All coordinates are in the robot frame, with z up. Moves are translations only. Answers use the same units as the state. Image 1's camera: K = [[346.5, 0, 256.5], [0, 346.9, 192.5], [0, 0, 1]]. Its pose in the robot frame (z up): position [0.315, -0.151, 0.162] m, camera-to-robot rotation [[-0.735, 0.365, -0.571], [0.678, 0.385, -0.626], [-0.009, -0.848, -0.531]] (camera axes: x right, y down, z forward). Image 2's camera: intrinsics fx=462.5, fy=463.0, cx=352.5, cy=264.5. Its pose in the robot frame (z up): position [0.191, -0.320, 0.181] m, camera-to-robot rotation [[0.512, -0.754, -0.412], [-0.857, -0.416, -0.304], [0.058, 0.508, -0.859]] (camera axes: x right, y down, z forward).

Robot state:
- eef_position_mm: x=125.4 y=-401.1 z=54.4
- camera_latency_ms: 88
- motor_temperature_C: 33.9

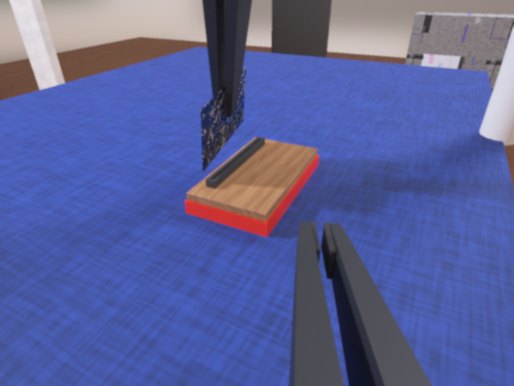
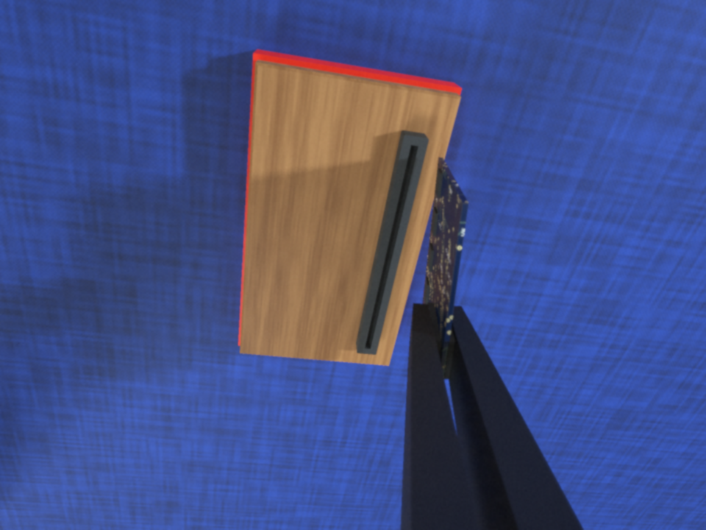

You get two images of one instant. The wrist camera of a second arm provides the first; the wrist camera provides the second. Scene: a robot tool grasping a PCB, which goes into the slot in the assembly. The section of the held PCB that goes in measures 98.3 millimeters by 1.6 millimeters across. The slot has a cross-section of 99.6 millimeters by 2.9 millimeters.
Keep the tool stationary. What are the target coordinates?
x=125.4 y=-401.1 z=54.4
